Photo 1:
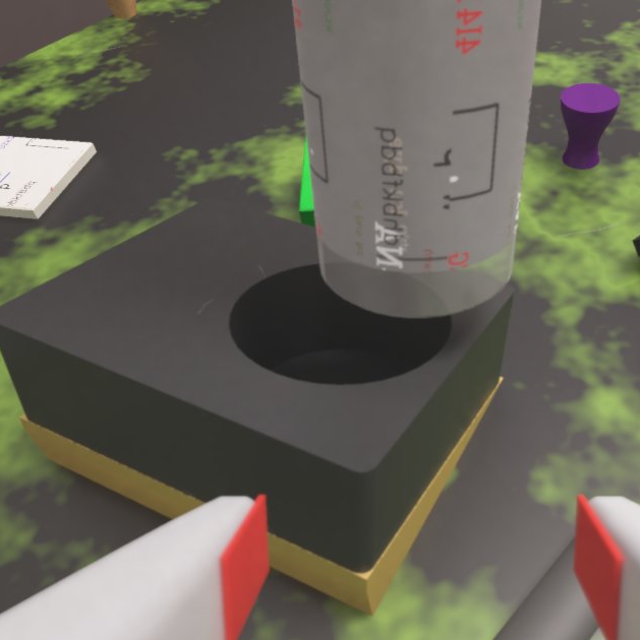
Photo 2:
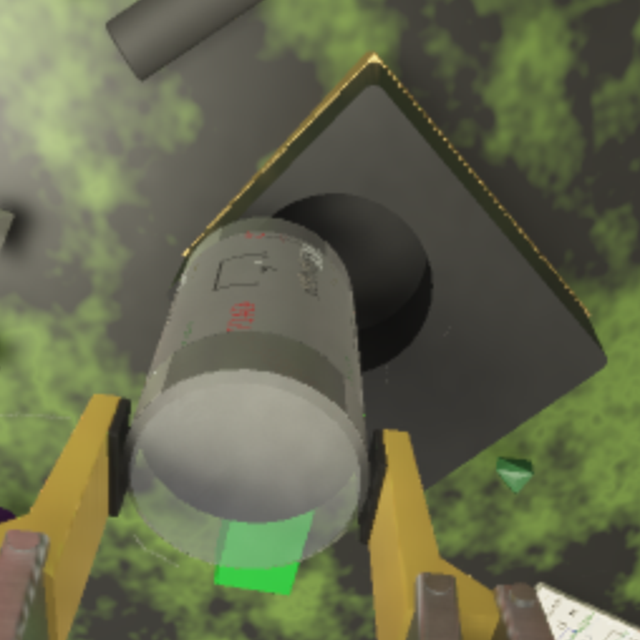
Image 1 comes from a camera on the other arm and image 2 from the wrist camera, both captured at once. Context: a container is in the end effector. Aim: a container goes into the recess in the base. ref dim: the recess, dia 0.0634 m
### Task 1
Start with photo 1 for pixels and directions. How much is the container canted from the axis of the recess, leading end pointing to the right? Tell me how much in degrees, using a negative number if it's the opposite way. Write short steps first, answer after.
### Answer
Leading end at (416, 266)
50 mm back along its center line: (416, 80)
If it were straight, that would be at (428, 78)
The difference has a component of 12.1 px to the left
At about 4.28 px/mm, that's 12.1 / 4.28 = 2.8 mm
Its tail end leans asin(2.8 / 50) = 3° that way, so its leading end points to the right
=> 3
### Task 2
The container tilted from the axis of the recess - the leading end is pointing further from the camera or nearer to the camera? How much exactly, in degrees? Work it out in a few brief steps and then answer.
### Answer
Leading end at (416, 266)
50 mm back along its center line: (416, 80)
If it were straight, that would be at (428, 78)
The difference has a component of 2.2 px nearer to the camera
At about 1.21 px/mm, that's 2.2 / 1.21 = 1.8 mm
Its tail end leans asin(1.8 / 50) = 2° that way, so its leading end points further from the camera
=> Further, 2°
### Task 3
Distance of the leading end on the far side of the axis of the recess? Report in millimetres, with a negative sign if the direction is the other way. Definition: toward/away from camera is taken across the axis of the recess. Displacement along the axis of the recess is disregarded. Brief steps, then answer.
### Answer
Photo 1: leading end at (416, 266), recess at (342, 316)
Photo 2: leading end at (267, 300), recess at (335, 291)
Let g be the gap along the axis, d the offset away from photo 1's camera, and s the offset to the right in photo 1
s ≈ 20.7 mm
In photo 1 it looks 13.7 mm out along the axis: 0.84 g + 0.54 d - 0.03 s = 13.7
In photo 2 it looks 5.2 mm out along the axis: 0.4 g + 0.89 d - 0.19 s = 5.2
Solving: g = 14.7 mm, d = 3.7 mm
=> 3.7
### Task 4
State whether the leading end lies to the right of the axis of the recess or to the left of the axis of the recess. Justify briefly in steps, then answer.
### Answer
Leading end at (416, 266), recess at (342, 316)
Gap along the axis ≈ 14.9 mm
Pushed straight in, it lands at (413, 312)
Its miss has a component of 71.3 px to the right
Scale that way ≈ 3.45 px/mm
Offset = 71.3 / 3.45 = 20.7 mm
=> Right
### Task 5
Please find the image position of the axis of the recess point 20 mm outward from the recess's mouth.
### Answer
(341, 253)
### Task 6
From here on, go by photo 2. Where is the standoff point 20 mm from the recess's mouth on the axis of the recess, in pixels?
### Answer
(333, 317)
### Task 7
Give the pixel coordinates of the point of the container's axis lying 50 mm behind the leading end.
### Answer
(258, 378)
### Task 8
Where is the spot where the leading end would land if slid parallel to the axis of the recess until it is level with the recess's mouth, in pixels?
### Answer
(272, 281)
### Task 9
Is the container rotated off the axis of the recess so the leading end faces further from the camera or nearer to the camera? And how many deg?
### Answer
Further, 2°
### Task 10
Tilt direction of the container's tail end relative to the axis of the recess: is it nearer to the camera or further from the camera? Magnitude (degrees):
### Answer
Nearer, 2°
